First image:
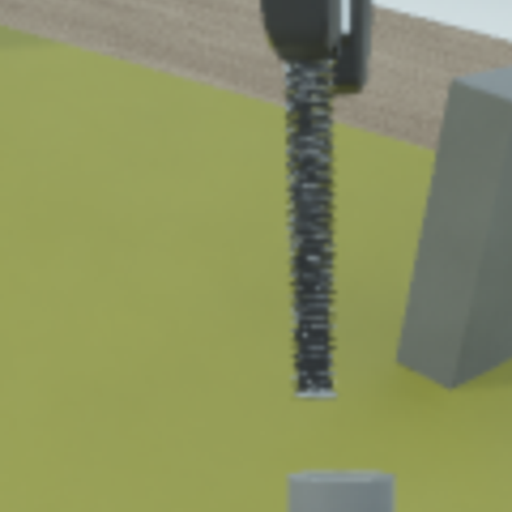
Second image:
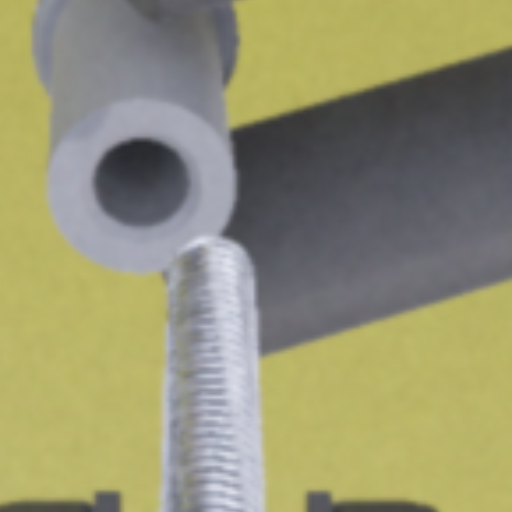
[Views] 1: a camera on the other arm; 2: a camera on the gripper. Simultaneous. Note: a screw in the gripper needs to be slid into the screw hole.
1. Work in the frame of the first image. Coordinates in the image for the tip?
(314, 399)

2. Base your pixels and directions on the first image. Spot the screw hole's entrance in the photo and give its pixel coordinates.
(341, 476)

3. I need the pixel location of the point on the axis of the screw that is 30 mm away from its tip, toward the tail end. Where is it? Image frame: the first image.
(309, 83)

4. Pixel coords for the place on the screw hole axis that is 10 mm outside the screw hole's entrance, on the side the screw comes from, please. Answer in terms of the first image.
(341, 378)

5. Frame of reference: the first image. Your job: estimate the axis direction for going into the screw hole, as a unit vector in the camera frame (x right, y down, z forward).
[0.00, 0.99, 0.17]

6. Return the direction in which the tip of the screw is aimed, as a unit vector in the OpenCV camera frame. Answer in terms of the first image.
[0.01, 0.99, 0.13]

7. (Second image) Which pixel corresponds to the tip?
(210, 272)

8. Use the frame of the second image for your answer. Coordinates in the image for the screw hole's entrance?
(141, 187)

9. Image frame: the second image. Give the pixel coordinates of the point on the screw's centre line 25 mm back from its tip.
(212, 497)

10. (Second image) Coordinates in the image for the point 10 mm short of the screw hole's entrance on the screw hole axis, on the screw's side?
(144, 256)

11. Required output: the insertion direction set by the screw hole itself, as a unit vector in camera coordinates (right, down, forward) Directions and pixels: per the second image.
[-0.04, -0.41, 0.91]

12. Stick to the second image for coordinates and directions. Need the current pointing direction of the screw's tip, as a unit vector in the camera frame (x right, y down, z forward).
[0.00, -0.43, 0.90]

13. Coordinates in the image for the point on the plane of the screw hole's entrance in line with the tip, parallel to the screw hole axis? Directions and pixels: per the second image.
(205, 217)

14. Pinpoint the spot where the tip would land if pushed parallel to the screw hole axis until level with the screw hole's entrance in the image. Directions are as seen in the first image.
(314, 479)

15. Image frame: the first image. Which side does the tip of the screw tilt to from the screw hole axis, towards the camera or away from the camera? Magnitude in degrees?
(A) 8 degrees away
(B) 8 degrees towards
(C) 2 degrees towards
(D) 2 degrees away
C

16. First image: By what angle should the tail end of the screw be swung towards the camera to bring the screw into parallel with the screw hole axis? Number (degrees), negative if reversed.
2

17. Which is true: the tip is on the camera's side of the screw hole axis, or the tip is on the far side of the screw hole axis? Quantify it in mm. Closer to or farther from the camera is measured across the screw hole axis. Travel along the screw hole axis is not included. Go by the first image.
camera's side, 3 mm

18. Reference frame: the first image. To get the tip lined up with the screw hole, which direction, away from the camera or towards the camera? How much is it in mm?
away, 3 mm

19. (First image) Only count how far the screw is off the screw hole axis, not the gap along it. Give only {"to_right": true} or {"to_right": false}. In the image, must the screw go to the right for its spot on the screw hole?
{"to_right": true}

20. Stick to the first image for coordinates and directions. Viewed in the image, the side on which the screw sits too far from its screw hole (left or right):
Left

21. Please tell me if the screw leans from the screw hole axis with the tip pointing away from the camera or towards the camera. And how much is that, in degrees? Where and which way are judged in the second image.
towards, 1 degree

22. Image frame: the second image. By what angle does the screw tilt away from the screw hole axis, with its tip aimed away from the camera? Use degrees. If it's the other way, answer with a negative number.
-1
